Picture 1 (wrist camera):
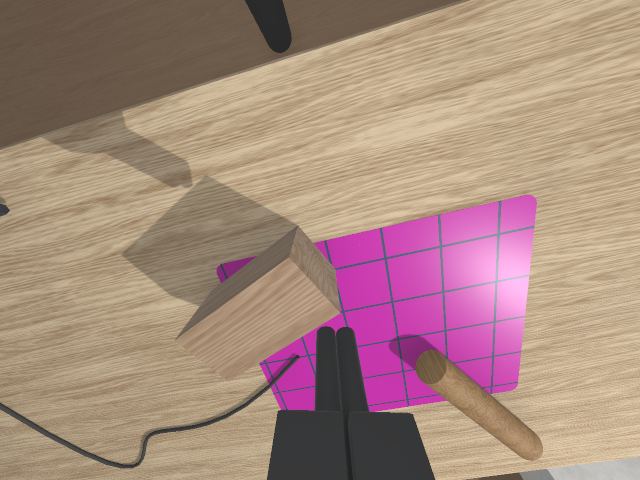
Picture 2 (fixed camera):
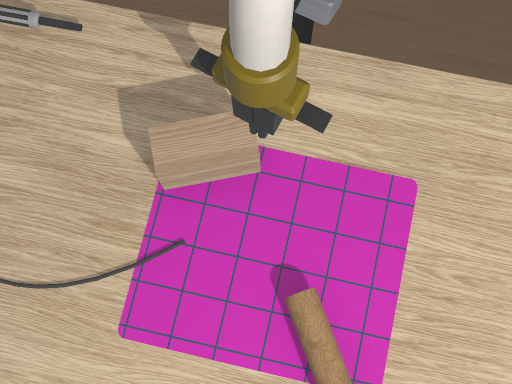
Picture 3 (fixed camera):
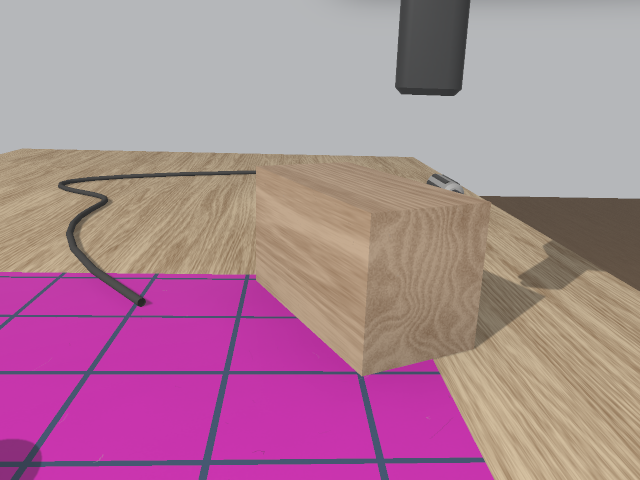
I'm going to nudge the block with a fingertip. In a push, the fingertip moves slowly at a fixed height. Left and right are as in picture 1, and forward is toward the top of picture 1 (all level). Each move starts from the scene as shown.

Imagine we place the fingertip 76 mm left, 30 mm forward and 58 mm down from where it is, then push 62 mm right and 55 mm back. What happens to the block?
It slides, and turns clockwise by about 50° (seen from above).

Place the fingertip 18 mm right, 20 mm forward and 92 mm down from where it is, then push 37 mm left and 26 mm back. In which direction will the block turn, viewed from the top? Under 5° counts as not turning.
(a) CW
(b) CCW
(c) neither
c

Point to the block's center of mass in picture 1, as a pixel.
(264, 300)

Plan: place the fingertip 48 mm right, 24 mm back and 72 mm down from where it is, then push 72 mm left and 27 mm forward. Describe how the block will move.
It slides, and turns counterclockwise by about 25° (seen from above).

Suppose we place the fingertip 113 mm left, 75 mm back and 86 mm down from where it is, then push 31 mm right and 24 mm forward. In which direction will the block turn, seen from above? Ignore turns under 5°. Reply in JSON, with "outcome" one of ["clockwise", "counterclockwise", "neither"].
{"outcome": "neither"}

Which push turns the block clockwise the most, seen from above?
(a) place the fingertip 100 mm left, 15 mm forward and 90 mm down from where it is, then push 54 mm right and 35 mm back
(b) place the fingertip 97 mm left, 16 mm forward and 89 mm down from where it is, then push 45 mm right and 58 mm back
(a)
